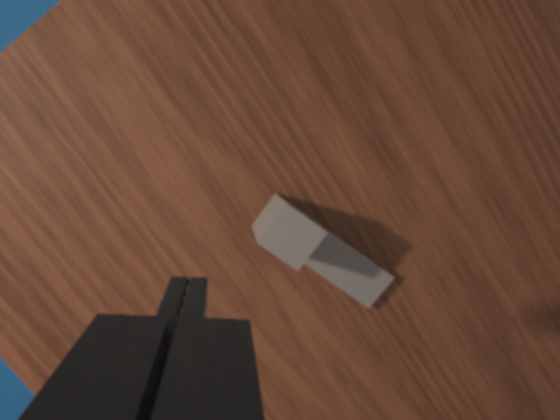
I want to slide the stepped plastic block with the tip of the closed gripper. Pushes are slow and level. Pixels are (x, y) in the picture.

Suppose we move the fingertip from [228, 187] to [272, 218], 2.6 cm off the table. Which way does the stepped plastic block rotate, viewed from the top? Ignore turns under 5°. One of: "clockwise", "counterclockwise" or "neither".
neither

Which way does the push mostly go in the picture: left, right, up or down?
right
